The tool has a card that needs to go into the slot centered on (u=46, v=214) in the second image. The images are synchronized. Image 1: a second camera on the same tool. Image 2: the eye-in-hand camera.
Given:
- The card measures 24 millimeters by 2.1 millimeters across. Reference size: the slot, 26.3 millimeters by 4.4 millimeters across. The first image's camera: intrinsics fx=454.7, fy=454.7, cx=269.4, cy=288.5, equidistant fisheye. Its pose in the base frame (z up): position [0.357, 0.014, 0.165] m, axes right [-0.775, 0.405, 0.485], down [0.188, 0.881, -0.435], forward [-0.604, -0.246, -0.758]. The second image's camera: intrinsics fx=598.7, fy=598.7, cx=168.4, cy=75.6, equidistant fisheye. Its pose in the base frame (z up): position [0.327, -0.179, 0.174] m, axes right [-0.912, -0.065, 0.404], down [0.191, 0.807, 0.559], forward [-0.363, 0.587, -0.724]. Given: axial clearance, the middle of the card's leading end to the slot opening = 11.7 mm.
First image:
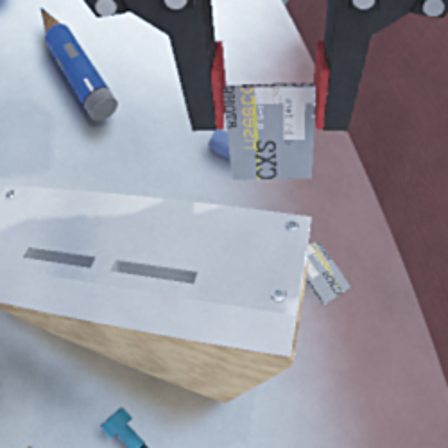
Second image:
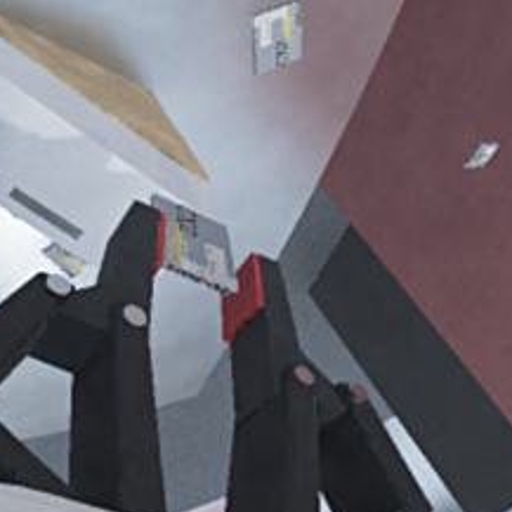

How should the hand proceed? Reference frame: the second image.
Twist the card 10° clockwise, as seen from its tail end. Move the card 42 mm to the left and 13 mm further from the camera. Then guide it straight in.
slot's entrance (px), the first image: (153, 271)
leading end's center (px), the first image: (272, 177)
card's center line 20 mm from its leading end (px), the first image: (270, 122)
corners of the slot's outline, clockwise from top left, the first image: (115, 259), (198, 271), (194, 284), (110, 271)
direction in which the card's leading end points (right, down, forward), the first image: [0.02, 0.59, 0.81]
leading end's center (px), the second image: (189, 212)
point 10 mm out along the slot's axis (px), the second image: (41, 231)
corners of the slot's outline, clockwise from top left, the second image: (14, 186), (84, 231), (77, 240), (7, 195)
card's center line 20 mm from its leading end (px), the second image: (191, 250)
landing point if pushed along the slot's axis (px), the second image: (186, 191)
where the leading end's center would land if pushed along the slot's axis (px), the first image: (271, 204)
